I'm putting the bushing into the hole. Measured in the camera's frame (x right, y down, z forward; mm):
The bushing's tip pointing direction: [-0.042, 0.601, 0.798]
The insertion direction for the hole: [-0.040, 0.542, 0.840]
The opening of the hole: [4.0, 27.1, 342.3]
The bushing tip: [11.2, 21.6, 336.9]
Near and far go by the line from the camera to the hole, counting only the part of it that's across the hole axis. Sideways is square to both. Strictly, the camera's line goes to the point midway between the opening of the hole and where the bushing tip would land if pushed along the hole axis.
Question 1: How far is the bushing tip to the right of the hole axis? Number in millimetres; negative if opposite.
6.7
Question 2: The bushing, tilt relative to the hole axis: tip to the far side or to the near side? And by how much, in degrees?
Near side, 4°
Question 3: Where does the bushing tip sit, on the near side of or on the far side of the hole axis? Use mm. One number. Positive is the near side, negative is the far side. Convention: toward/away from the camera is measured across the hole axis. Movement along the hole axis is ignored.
-2.4
